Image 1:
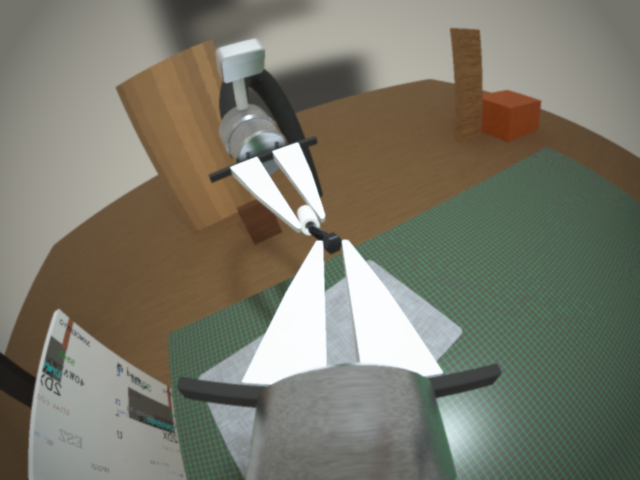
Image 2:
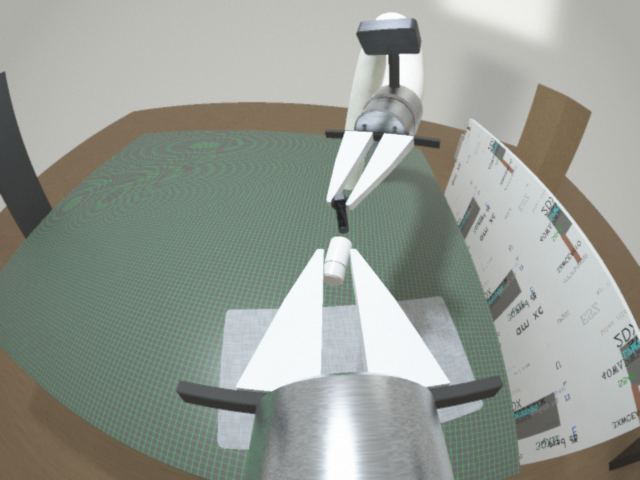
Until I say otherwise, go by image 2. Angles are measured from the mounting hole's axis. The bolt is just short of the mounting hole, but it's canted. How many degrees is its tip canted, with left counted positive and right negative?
-18°
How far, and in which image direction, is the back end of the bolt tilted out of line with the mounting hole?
18° to the left
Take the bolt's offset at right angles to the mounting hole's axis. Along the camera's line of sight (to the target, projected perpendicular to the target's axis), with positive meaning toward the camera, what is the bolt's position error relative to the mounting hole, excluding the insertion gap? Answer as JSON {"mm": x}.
{"mm": 2.2}
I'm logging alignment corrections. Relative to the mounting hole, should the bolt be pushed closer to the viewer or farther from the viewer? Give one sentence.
It should be pushed farther from the viewer.
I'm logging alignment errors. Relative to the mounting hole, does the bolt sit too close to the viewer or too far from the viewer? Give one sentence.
It sits too close to the viewer.
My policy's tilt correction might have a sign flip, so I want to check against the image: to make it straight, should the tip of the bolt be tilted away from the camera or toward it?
The tip should be tilted away from the camera.
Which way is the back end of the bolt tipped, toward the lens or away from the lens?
Away from the lens
